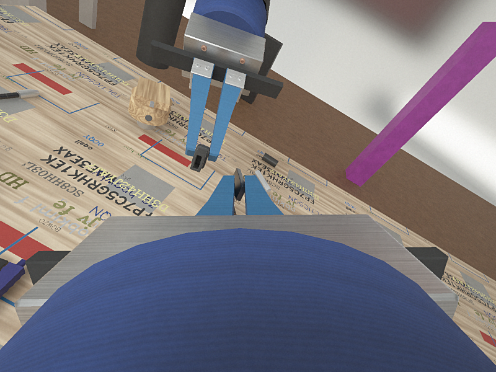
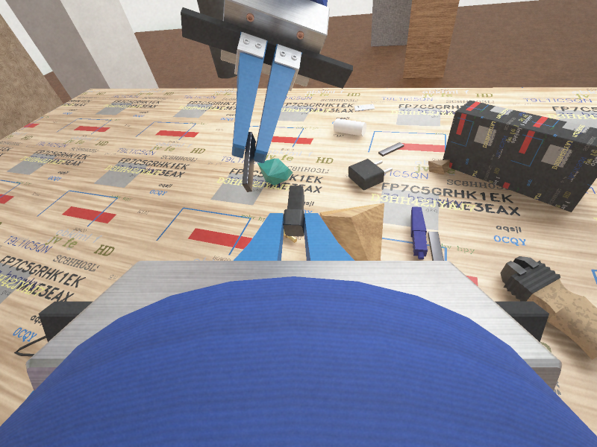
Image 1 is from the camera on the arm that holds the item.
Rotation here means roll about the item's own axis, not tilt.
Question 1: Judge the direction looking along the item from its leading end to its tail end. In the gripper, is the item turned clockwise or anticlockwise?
anticlockwise

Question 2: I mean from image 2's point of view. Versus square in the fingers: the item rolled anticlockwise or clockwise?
anticlockwise

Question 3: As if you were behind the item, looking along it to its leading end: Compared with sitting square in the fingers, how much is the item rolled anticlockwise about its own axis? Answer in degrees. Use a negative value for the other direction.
-25.5

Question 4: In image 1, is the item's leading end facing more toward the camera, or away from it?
away
